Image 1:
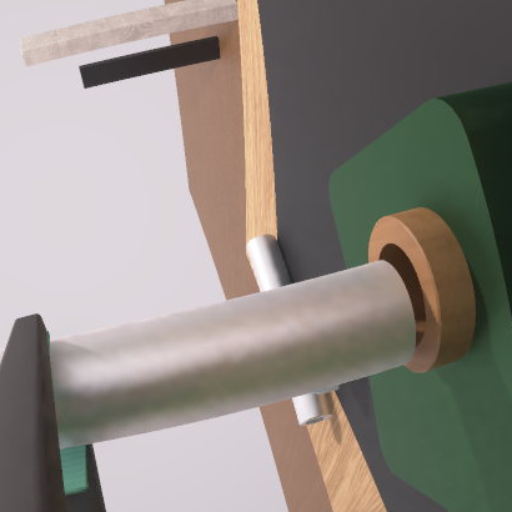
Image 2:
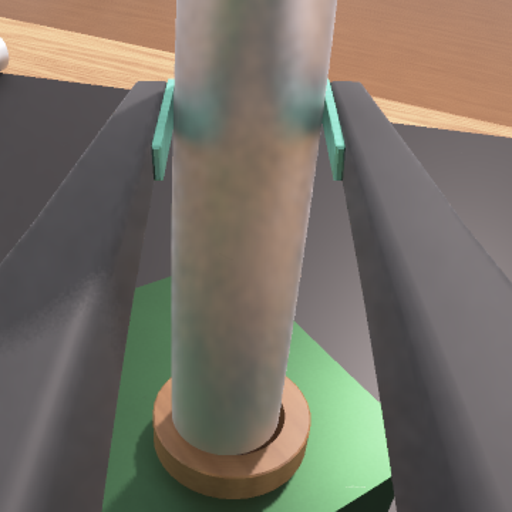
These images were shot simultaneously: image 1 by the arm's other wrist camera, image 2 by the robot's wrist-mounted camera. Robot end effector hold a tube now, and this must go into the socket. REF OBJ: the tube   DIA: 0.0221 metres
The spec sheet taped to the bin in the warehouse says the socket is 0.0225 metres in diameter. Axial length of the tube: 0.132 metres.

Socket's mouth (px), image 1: (400, 295)
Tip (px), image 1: (391, 312)
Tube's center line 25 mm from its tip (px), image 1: (279, 344)
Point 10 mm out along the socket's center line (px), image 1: (358, 308)
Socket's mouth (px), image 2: (232, 413)
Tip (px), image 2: (225, 412)
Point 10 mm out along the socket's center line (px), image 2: (234, 383)
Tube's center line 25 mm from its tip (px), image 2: (231, 329)
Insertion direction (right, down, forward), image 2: [-0.08, 0.90, 0.44]
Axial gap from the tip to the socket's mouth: 0.0033 m
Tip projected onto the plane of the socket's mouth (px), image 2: (224, 422)
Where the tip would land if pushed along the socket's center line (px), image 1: (405, 308)
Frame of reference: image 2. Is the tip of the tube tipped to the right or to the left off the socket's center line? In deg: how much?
0 degrees
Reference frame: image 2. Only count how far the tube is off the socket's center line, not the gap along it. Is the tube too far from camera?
No
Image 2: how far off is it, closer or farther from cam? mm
closer, 2.7 mm
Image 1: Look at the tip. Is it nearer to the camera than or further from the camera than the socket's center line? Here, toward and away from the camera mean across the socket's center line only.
Nearer
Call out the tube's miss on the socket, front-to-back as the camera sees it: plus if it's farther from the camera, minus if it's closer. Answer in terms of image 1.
-1.0 mm
